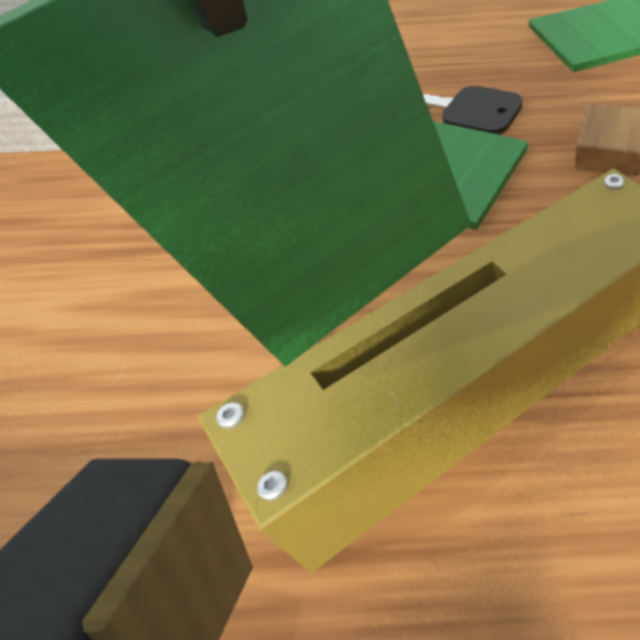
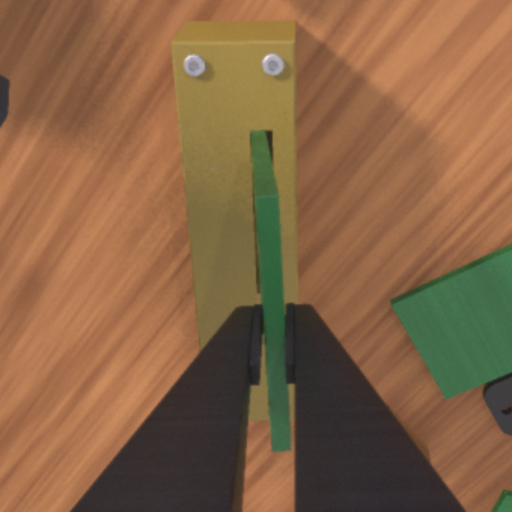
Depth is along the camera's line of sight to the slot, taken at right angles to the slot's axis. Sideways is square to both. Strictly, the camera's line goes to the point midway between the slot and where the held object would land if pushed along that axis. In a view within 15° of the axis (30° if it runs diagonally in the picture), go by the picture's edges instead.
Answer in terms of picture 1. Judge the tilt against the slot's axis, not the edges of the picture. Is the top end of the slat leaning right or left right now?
Left
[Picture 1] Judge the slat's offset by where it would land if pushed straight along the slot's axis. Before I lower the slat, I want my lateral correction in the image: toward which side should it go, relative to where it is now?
The right.
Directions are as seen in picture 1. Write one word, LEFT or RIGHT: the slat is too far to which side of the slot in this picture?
LEFT
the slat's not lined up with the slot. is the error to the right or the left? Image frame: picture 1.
to the left
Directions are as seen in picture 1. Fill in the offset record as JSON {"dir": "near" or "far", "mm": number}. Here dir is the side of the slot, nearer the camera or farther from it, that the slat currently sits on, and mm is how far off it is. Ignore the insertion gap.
{"dir": "near", "mm": 1.4}
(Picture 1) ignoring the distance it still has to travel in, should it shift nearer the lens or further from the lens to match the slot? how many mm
further from the lens, 1.4 mm
